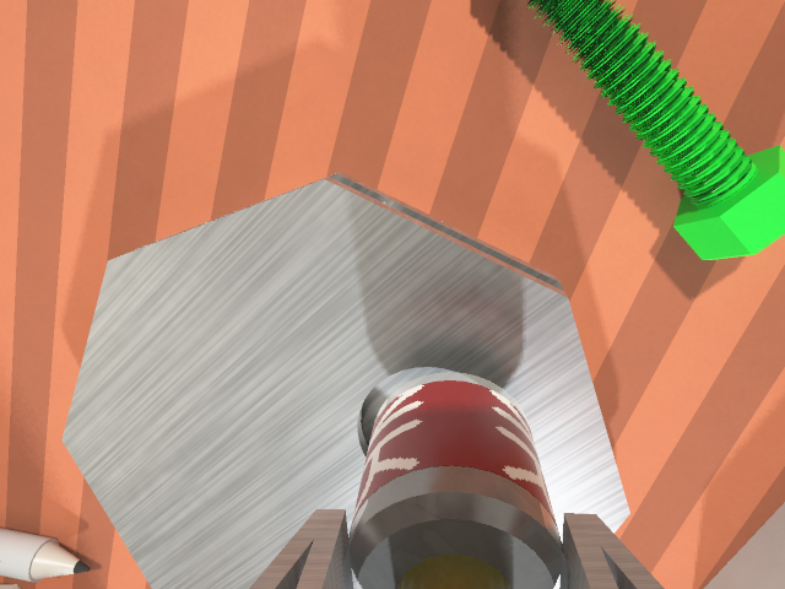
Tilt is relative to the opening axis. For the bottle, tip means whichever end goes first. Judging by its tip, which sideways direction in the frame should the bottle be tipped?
Right
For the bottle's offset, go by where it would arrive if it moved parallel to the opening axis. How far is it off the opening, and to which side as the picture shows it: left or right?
4 mm to the right
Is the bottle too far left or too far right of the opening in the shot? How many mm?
Right, 4 mm
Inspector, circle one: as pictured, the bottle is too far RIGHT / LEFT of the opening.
Right
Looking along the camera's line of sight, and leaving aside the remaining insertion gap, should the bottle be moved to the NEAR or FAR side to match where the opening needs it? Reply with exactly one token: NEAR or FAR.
FAR
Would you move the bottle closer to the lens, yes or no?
No
